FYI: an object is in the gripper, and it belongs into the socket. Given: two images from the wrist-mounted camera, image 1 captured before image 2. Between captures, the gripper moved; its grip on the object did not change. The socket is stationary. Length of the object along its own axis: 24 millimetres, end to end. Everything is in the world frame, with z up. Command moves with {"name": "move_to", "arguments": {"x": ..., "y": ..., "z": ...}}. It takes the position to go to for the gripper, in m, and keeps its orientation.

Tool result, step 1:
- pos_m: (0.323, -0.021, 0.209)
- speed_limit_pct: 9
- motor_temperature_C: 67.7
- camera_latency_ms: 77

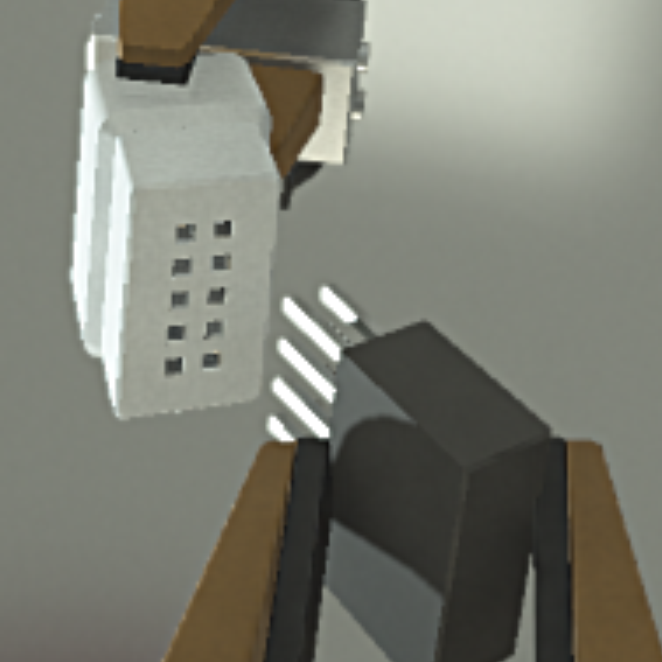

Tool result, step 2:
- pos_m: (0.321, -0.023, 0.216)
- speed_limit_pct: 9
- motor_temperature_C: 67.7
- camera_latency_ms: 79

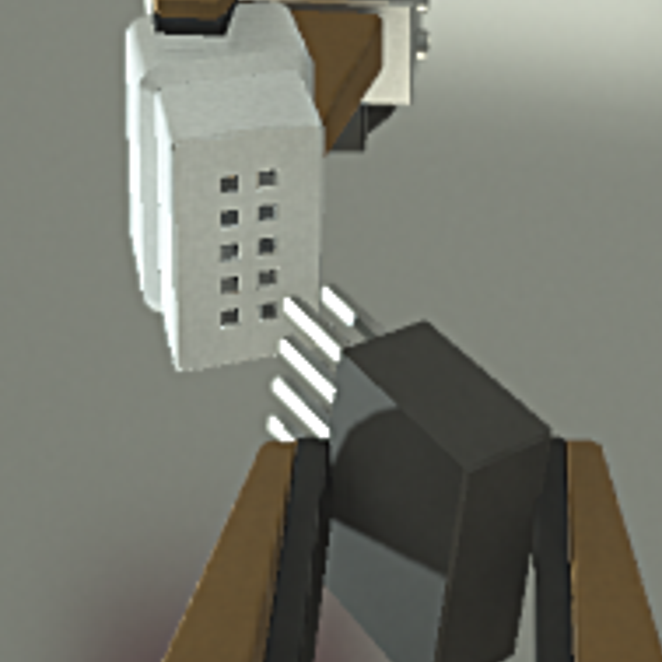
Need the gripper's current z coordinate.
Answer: 0.216
